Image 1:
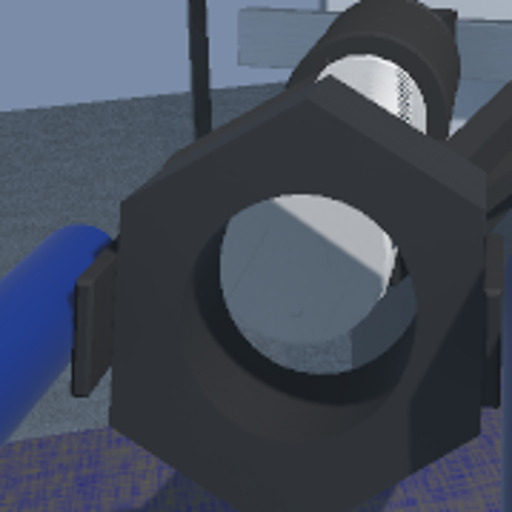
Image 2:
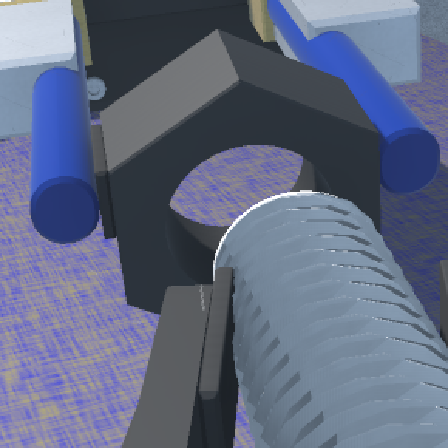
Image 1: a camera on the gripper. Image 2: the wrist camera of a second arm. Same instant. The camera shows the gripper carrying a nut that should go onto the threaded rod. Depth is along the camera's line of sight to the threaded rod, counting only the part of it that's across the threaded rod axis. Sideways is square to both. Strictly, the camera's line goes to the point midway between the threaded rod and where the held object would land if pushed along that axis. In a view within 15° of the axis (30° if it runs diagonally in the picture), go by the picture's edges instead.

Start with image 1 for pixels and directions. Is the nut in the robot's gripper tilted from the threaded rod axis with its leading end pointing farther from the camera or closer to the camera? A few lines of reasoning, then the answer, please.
Leading end at (323, 264)
10 mm back along its center line: (309, 293)
If it were straight, that would be at (309, 299)
The difference has a component of 5.4 px closer to the camera
At about 11.19 px/mm, that's 5.4 / 11.19 = 0.5 mm
Its rear end leans asin(0.5 / 10) = 3° that way, so its leading end points farther from the camera
Final answer: farther
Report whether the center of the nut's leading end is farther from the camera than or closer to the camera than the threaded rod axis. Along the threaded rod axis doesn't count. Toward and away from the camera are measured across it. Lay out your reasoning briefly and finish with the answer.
Image 1: leading end at (323, 264), threaded rod at (300, 253)
Image 2: leading end at (250, 222), threaded rod at (296, 265)
Let g be the gap along the axis, d the offset away from image 1's camera, and s the offset to the right in image 1
s ≈ 2.6 mm
In image 1 it looks 0.0 mm out along the axis: 0.32 g + 0.95 d - 0.03 s = 0.0
In image 2 it looks 6.8 mm out along the axis: 0.53 g - 0.85 d - 0.09 s = 6.8
Solving: g = 8.7 mm, d = -2.8 mm
Final answer: closer
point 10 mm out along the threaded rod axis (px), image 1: (284, 285)
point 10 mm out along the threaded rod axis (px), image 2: (278, 225)
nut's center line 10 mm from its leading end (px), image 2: (236, 183)
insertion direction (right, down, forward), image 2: [0.13, 0.40, -0.91]
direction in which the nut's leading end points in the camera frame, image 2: [0.14, 0.44, -0.89]
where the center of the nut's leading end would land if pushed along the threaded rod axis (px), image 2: (264, 257)
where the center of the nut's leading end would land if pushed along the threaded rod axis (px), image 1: (334, 238)
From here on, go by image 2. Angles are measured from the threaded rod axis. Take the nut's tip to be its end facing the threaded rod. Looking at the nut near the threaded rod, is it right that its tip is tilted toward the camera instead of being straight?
No
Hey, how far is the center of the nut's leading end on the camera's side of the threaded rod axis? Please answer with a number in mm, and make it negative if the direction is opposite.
2.5
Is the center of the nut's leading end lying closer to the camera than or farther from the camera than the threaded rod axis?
closer
